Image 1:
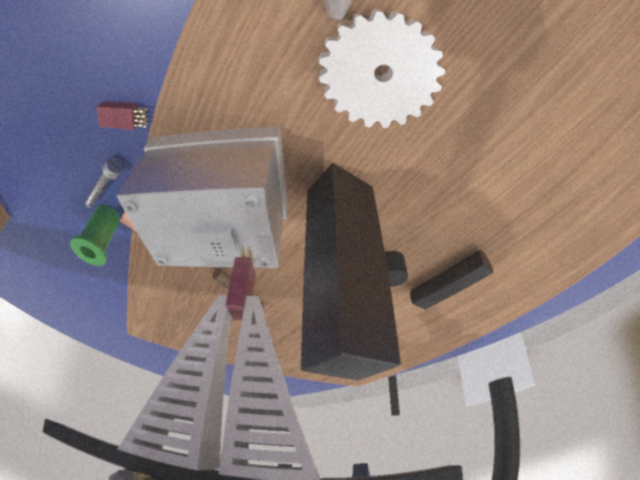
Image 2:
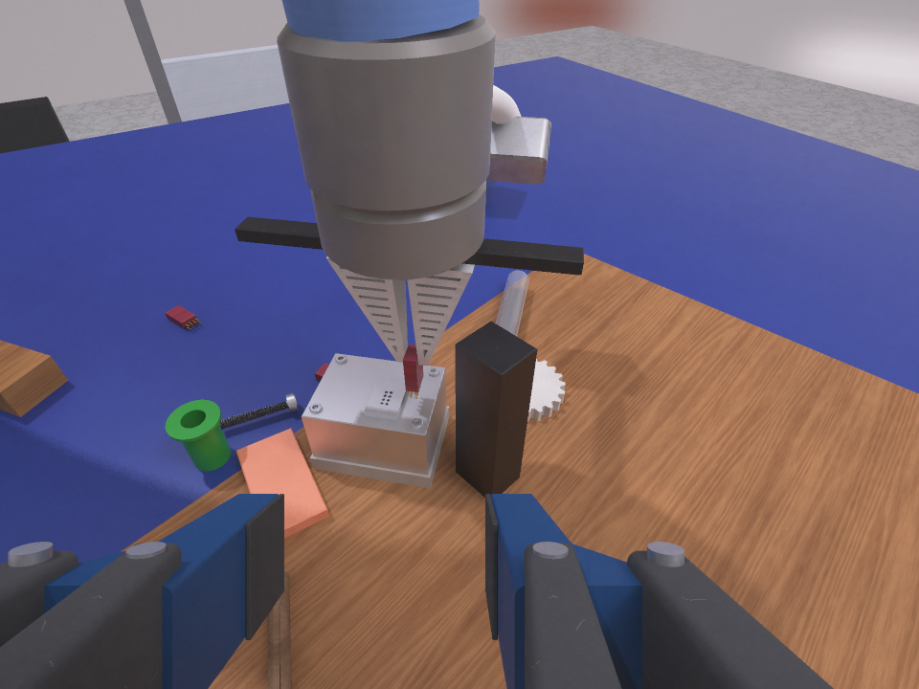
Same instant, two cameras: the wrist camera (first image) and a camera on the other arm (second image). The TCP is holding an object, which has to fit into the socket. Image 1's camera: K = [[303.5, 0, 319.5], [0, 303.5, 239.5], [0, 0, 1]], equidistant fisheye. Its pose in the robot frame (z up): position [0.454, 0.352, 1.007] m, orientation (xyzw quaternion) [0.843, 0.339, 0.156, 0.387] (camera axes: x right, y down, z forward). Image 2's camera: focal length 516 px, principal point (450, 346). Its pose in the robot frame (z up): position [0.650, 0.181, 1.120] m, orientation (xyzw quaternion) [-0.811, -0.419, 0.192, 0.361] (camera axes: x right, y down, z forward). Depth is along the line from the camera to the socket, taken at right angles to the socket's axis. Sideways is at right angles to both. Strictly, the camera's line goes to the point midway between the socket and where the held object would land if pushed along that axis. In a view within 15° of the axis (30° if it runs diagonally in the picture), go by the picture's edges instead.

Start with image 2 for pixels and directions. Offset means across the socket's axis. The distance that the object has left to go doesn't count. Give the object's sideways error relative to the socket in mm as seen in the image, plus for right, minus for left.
+14 mm

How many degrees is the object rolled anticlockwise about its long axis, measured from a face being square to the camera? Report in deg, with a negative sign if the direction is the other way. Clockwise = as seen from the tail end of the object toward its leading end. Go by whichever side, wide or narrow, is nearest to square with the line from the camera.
-17

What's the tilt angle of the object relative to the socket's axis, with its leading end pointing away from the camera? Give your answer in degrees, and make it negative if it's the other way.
0

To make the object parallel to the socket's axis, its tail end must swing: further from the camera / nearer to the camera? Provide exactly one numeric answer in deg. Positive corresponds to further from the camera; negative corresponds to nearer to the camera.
0
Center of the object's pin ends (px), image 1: (248, 252)
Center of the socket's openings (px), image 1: (217, 249)
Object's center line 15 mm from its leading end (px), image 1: (242, 285)
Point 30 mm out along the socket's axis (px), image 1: (202, 314)
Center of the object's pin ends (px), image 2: (415, 392)
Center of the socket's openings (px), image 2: (386, 397)
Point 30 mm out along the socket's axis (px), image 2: (380, 353)
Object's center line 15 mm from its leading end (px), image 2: (413, 370)
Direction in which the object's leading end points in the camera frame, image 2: [0.01, 0.75, 0.67]
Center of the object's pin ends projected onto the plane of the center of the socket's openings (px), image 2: (415, 397)
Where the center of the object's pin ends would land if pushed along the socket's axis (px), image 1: (249, 245)
